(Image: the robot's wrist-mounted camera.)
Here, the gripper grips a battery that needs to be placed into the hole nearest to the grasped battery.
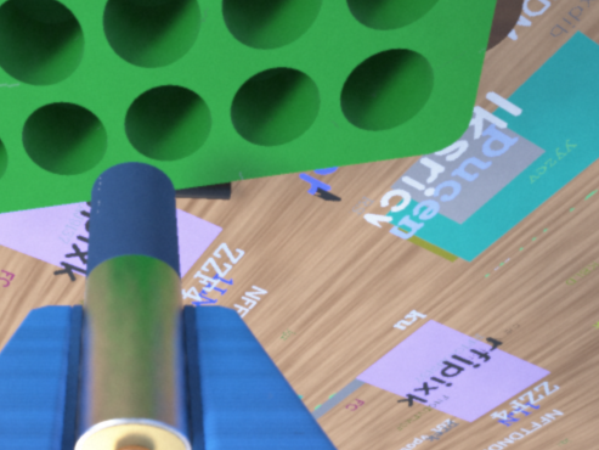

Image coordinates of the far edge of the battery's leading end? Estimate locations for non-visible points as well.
[135, 227]

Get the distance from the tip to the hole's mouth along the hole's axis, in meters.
0.019 m

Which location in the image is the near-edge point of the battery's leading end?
[131, 160]

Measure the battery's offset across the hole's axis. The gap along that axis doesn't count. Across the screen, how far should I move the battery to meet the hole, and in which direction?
7 mm to the right

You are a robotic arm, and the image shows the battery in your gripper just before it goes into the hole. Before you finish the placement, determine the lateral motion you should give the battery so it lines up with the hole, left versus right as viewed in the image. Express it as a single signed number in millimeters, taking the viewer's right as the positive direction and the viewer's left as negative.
+7 mm

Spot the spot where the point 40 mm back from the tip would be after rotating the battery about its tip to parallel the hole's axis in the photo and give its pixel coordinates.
[133, 387]

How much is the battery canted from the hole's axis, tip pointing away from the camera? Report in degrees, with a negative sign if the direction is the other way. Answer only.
0.0

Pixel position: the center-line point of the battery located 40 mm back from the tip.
[133, 387]

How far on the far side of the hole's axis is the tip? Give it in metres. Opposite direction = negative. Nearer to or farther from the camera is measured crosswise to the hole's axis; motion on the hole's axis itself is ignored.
0.001

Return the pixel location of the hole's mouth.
[167, 124]

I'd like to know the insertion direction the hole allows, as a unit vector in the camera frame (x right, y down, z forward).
[0.00, -0.73, 0.68]

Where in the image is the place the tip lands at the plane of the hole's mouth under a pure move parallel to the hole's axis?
[133, 131]

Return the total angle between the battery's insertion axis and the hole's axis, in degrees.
0.0°

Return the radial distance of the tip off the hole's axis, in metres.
0.007 m
